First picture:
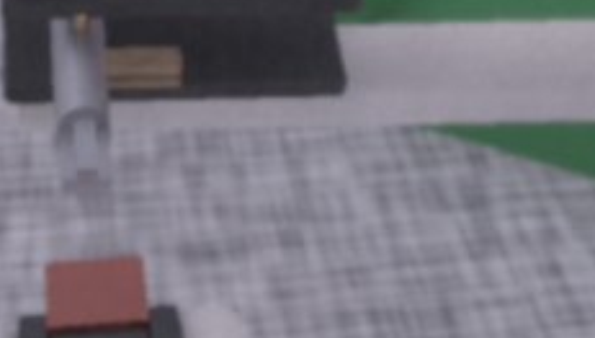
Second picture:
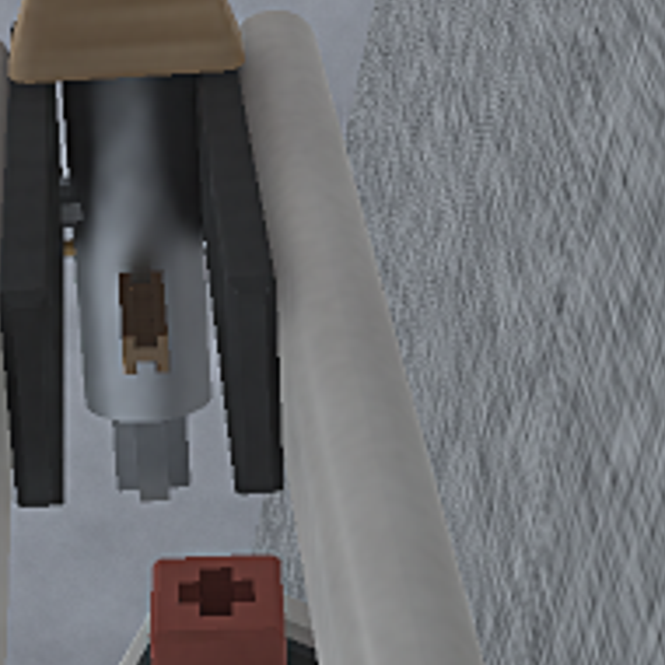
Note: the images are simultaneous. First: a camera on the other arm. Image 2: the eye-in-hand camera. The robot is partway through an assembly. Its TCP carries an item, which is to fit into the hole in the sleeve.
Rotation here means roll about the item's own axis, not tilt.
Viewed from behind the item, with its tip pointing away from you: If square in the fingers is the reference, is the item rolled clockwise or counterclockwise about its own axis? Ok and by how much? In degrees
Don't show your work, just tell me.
0 degrees
